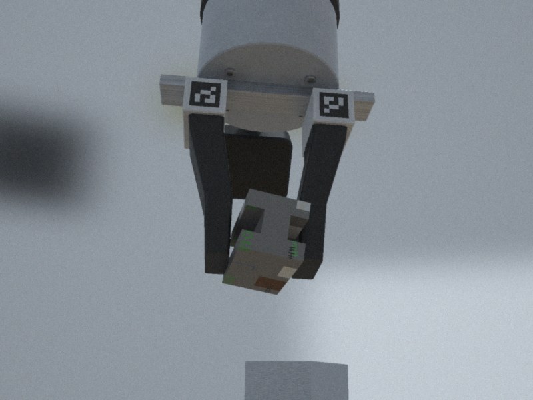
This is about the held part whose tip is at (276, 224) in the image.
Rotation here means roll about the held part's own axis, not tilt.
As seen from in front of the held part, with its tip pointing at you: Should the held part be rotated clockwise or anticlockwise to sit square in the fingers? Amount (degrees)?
anticlockwise, 7°
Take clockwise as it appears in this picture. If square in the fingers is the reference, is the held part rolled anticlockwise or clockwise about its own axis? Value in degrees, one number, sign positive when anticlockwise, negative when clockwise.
-7
